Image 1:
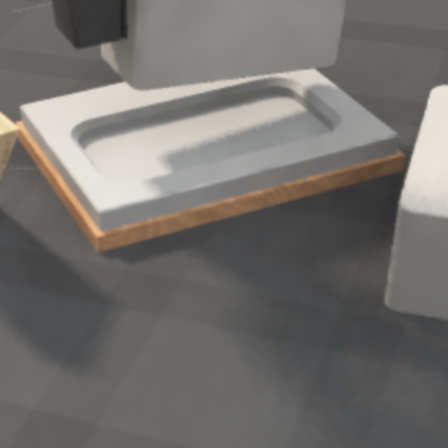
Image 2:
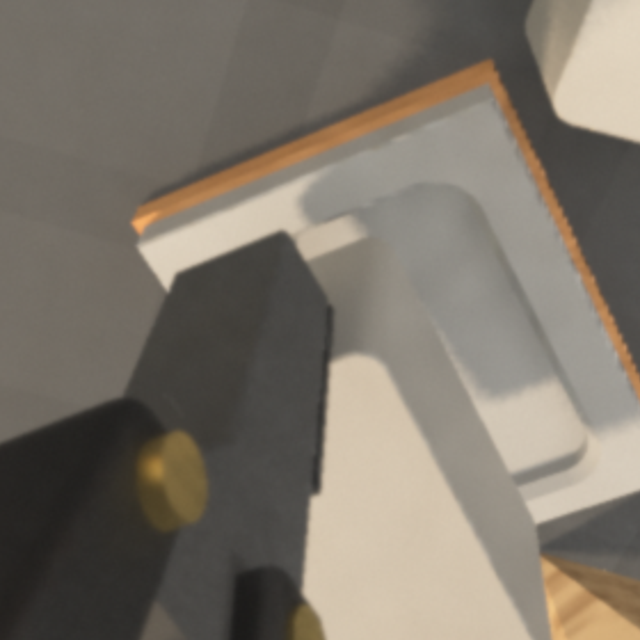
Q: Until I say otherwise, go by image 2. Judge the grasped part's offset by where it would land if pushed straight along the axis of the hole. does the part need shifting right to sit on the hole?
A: yes
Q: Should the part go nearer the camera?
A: No
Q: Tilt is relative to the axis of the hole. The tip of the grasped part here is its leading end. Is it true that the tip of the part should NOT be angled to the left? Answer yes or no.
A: no
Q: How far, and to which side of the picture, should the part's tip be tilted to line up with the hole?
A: 2° to the left
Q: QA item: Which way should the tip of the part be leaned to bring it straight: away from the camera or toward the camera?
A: The tip should be leaned 5° toward the camera.
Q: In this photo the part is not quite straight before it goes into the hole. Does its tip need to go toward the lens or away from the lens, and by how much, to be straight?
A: Toward the lens, 5°
